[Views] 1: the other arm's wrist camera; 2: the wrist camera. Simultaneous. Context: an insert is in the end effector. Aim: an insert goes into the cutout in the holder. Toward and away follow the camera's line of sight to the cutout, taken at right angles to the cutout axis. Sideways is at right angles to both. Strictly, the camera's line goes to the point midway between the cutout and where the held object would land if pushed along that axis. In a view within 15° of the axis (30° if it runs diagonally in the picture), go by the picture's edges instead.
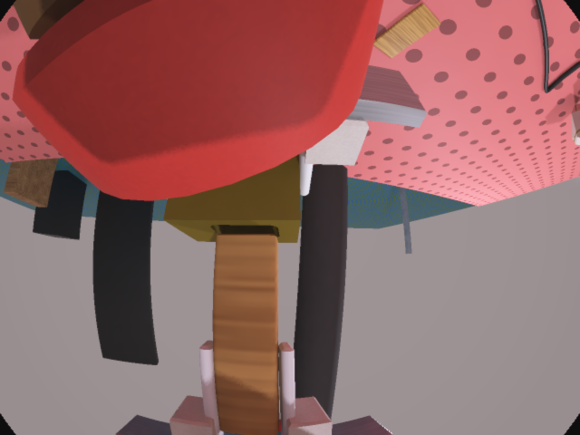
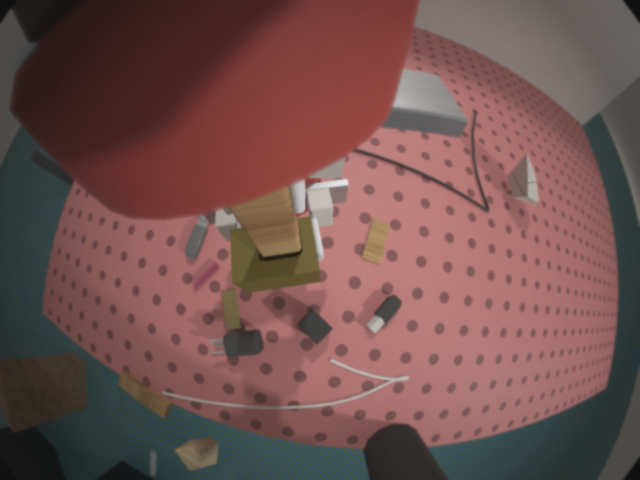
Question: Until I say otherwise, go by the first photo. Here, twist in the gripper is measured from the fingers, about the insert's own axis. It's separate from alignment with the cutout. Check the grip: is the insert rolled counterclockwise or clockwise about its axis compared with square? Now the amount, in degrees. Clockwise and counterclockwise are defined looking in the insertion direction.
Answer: Counterclockwise, 9.0°
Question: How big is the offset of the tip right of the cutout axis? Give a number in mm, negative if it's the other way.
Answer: +1.0
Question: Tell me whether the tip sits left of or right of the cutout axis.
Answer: Right
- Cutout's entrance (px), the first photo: x=246, y=232
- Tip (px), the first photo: x=248, y=238
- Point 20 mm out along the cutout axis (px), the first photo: x=244, y=286
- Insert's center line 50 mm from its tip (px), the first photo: x=247, y=373
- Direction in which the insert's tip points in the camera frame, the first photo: [0.00, -0.94, 0.33]
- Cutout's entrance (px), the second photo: x=278, y=243
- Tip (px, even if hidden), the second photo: x=279, y=241
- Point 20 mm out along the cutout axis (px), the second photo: x=271, y=228
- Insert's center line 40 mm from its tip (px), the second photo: x=263, y=203
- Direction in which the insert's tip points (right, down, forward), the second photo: [0.00, 0.37, 0.93]
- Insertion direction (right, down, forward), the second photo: [0.01, 0.37, 0.93]
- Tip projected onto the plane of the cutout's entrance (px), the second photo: x=280, y=243
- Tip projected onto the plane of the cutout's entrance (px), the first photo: x=249, y=231
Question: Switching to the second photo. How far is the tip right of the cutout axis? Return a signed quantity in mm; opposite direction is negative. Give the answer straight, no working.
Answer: +1.1
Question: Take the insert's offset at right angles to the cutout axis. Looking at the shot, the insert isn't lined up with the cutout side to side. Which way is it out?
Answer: Right
